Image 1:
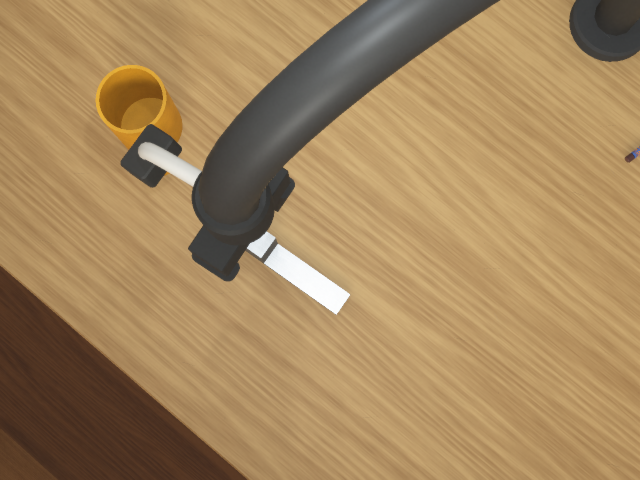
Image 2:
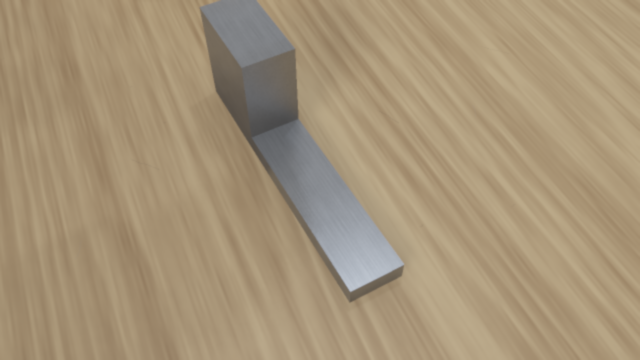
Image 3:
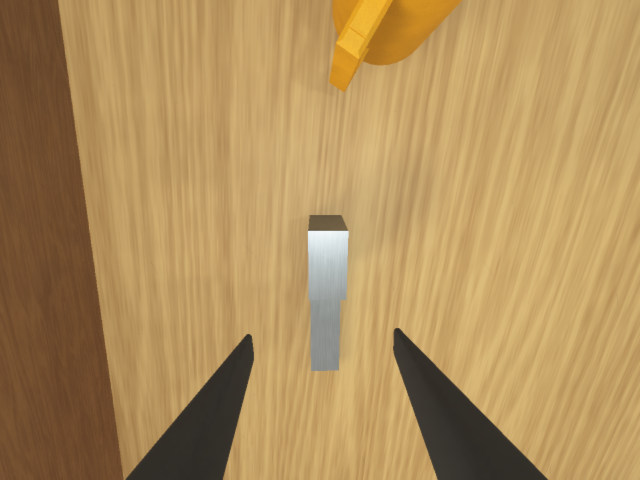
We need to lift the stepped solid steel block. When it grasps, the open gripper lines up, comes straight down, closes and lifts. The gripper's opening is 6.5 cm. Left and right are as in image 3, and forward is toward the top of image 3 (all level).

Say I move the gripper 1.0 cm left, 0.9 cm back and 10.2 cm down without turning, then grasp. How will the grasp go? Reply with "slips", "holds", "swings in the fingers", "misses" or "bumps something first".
holds

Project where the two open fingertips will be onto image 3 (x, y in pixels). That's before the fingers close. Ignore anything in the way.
(267, 277) and (347, 273)

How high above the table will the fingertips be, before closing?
1.4 cm
